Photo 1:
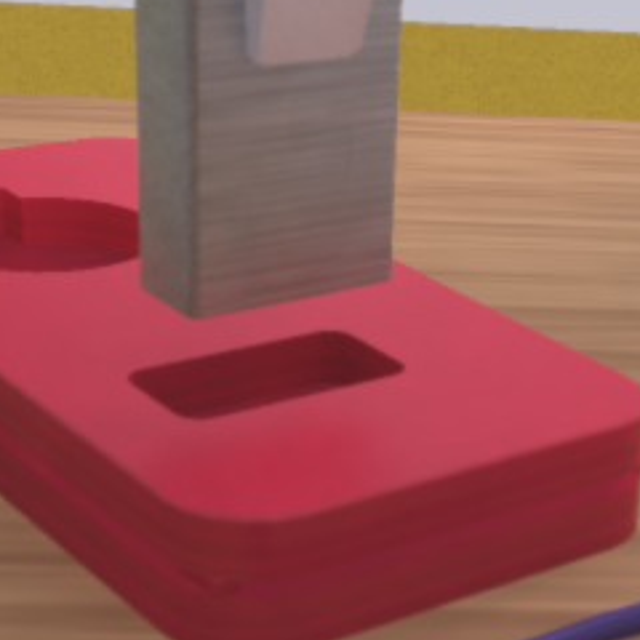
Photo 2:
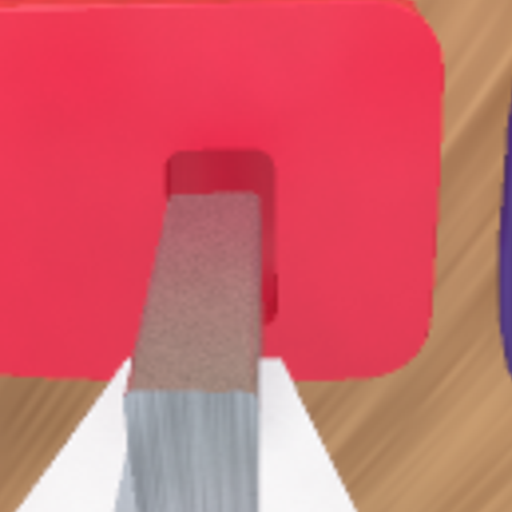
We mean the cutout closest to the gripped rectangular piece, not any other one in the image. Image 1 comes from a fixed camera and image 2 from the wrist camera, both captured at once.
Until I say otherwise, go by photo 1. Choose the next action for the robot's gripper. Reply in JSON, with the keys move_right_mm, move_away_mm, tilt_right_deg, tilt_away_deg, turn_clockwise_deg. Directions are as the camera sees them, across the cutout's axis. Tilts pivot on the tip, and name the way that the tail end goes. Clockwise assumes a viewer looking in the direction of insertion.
{"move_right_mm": 0.2, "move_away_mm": -0.1, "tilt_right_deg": 0, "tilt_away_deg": 0, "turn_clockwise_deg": 0}
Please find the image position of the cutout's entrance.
(268, 372)
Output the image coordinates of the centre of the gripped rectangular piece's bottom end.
(268, 283)
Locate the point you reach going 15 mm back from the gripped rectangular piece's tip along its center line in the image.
(269, 162)
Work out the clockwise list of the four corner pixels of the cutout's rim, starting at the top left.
(116, 374), (338, 327), (415, 370), (189, 424)
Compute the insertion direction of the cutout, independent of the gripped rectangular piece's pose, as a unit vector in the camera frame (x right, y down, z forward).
[-0.07, 0.90, 0.43]
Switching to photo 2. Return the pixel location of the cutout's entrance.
(222, 243)
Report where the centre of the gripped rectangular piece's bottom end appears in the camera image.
(217, 279)
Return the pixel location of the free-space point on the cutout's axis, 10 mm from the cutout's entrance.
(219, 274)
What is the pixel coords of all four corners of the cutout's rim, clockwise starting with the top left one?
(162, 150), (274, 148), (277, 327), (174, 327)
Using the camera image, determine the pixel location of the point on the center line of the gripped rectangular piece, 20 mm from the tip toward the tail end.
(210, 356)
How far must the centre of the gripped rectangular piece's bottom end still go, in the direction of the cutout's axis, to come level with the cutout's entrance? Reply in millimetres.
12 mm
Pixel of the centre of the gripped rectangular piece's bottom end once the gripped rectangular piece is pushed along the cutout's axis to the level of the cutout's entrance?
(221, 243)
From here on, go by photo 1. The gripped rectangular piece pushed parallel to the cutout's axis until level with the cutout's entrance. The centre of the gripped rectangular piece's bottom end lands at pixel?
(267, 372)
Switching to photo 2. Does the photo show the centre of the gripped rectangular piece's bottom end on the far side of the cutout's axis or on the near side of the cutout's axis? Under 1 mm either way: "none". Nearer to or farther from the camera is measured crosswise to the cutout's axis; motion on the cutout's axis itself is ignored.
none
